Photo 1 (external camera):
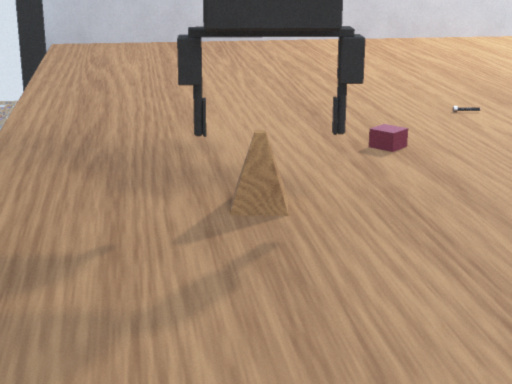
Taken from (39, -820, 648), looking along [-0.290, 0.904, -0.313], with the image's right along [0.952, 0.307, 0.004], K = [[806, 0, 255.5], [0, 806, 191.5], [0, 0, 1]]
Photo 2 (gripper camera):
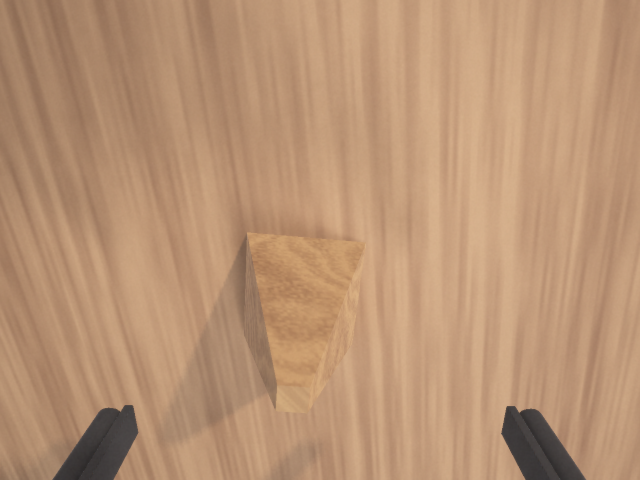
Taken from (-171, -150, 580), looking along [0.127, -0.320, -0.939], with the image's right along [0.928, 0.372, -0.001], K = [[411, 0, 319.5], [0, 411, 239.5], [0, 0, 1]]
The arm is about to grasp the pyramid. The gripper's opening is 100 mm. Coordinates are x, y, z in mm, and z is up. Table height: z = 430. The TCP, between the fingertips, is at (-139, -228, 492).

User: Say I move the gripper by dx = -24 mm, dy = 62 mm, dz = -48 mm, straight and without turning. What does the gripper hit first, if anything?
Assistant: Nothing

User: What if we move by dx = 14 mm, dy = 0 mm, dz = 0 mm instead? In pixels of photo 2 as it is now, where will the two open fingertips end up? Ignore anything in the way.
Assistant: (187, 433) and (547, 434)

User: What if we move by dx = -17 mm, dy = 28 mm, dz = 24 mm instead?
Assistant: (30, 379) and (554, 381)

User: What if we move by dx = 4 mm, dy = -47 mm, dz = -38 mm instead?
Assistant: (160, 435) and (412, 436)
